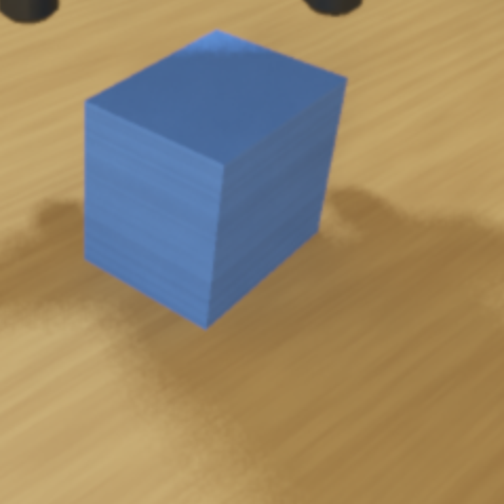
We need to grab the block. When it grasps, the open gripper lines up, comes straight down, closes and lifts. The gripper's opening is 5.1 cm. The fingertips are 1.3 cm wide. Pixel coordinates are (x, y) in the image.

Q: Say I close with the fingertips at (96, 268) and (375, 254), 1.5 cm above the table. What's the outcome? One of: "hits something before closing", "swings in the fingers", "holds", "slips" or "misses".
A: slips
